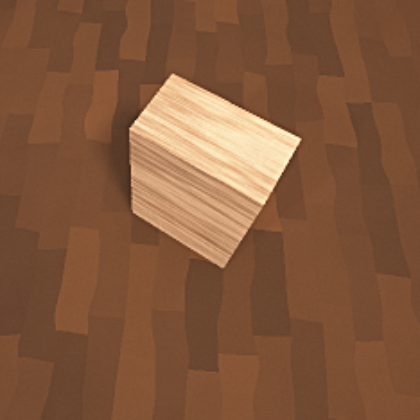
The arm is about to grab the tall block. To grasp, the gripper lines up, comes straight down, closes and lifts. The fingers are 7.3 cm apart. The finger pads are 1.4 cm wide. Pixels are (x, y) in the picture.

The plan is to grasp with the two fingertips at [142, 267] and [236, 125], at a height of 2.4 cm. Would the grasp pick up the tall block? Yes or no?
Yes
